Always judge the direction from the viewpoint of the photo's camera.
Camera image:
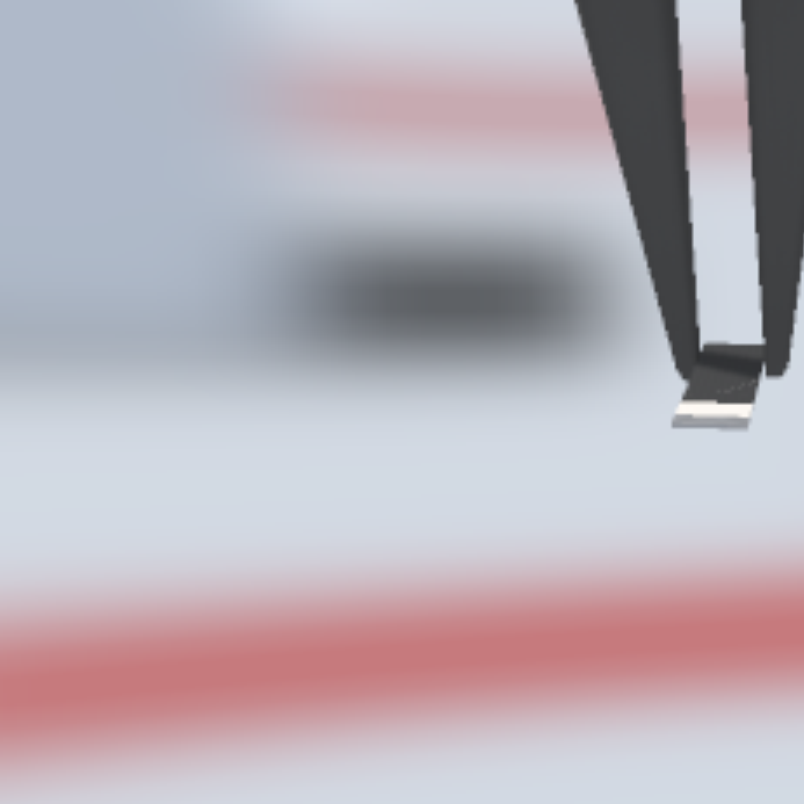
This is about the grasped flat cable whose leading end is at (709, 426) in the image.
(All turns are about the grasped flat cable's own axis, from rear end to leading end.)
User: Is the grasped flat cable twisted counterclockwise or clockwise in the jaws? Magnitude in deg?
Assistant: Clockwise, 5.2 degrees
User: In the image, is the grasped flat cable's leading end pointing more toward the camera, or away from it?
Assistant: Toward
